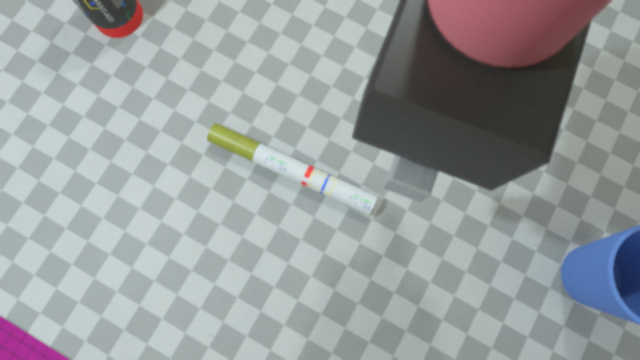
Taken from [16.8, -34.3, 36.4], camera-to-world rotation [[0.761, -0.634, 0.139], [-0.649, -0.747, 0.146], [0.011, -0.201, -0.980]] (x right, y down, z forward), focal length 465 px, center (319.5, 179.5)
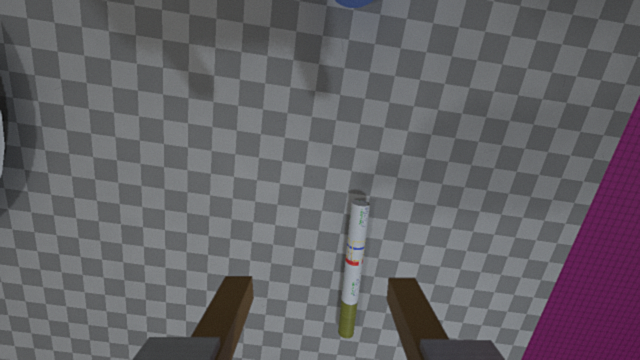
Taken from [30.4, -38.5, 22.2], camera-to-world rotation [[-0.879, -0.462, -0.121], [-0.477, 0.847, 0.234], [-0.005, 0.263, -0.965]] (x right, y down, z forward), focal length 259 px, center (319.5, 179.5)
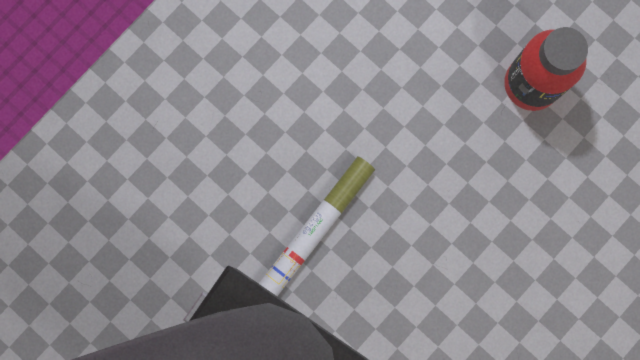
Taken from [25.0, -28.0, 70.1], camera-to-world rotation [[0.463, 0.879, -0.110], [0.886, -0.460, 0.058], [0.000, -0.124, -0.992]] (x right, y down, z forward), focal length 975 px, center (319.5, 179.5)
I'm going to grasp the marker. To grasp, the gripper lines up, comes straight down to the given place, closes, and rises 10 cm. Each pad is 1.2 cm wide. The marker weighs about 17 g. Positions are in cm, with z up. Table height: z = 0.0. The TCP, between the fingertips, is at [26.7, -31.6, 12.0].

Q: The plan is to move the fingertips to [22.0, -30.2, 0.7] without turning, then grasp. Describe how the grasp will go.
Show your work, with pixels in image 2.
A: Open fingertips: [325, 237] and [392, 237]
Their height above the table: 0.7 cm
Way in: clear.
The fingers overlap it by 0.9 cm from their tips.
Width at the pads: 1.6 cm
Once gripped, the pads press on it about 5° from head-on.
Weight: about 17 g
Center of mass: [352, 272], 3.6 cm horizontally from the middle of where it's gripped
The pads can hold that.
Answer: It's held firmly, and lifts cleanly.

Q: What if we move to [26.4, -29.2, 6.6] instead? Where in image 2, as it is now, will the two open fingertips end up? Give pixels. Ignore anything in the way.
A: [263, 261] and [353, 262]

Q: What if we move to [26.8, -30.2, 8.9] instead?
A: [256, 267] and [360, 268]

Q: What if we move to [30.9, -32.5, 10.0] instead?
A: [197, 211] and [318, 212]

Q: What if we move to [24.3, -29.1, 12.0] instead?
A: [277, 342] and [401, 344]
